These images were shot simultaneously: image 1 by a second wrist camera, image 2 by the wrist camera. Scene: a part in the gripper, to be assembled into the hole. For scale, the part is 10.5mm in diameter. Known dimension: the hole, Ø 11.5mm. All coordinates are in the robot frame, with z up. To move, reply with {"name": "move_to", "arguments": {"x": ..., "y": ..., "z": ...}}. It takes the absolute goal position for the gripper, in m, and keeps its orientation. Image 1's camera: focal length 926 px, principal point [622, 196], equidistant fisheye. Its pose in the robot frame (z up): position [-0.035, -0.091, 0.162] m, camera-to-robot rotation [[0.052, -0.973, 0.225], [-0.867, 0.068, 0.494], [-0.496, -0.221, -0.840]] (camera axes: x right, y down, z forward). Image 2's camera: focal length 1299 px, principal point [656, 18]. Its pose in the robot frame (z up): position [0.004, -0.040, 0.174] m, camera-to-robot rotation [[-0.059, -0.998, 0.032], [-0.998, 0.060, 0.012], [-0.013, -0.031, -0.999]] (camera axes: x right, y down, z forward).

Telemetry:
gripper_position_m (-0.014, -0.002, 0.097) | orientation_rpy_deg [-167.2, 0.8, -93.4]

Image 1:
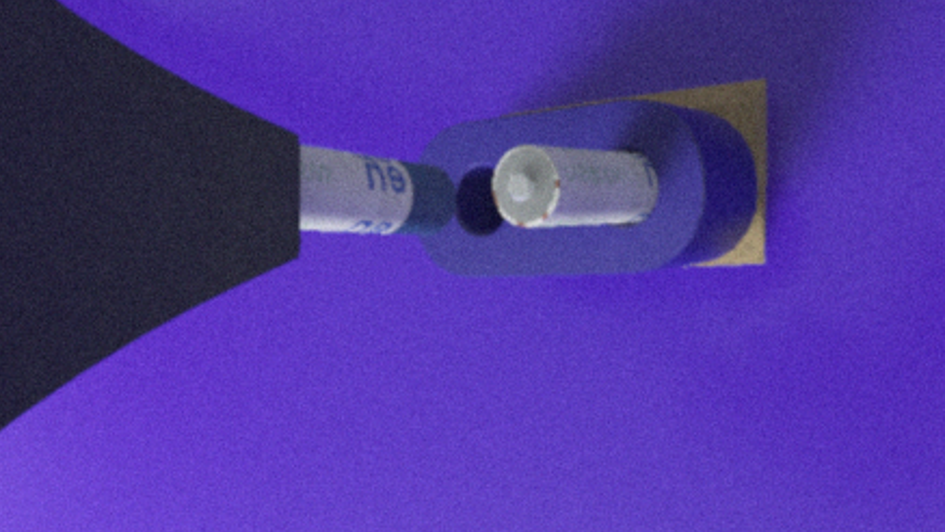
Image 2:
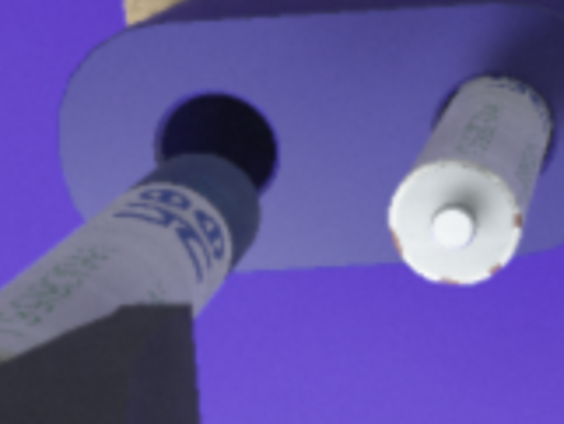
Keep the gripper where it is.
{"name": "move_to", "arguments": {"x": -0.014, "y": -0.002, "z": 0.097}}

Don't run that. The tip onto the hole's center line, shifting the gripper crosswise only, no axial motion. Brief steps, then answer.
Now at (-0.014, -0.002, 0.097)
Move by (0.000, 0.004, 0.000)
x: -0.014 + 0.000 = -0.014
y: -0.002 + 0.004 = 0.002
z: 0.097 + 0.000 = 0.097
Final answer: {"name": "move_to", "arguments": {"x": -0.014, "y": 0.002, "z": 0.097}}
